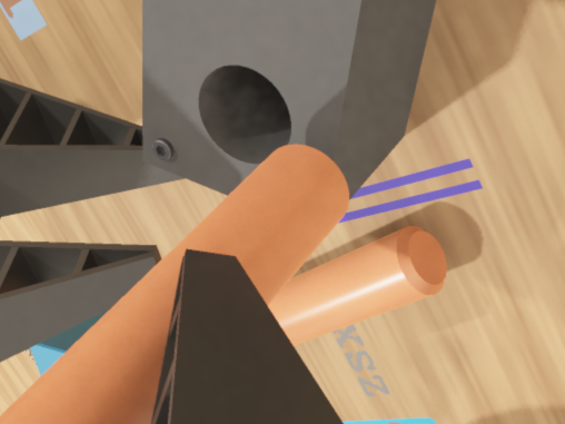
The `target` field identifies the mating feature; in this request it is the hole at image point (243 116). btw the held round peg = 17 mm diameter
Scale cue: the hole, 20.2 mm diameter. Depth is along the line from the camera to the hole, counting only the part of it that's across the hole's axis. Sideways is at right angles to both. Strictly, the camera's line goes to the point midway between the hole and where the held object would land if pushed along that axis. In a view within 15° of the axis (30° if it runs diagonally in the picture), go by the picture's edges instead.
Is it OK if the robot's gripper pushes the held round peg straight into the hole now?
No. Move the held round peg 17.2 mm up in the image and 6.3 mm away from the camera. Then push it straight in.
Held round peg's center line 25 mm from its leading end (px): (240, 256)
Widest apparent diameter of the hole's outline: 108 px
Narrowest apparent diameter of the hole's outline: 82 px
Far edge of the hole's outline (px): (216, 144)
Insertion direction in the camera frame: [0.54, -0.57, 0.62]
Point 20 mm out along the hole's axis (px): (186, 166)
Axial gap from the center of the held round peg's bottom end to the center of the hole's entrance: 6.5 mm
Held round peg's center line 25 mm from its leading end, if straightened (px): (240, 256)
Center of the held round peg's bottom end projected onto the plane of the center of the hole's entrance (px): (326, 165)
